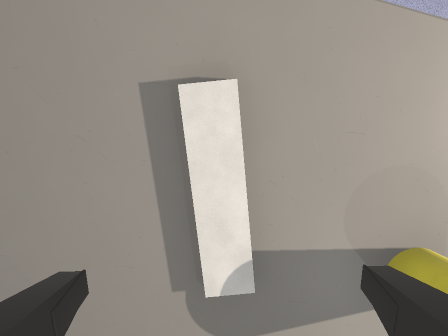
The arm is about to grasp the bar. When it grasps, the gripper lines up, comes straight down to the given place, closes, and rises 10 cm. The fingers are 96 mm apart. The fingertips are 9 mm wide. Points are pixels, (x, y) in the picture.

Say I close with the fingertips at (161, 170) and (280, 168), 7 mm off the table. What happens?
It's held firmly, and lifts cleanly.
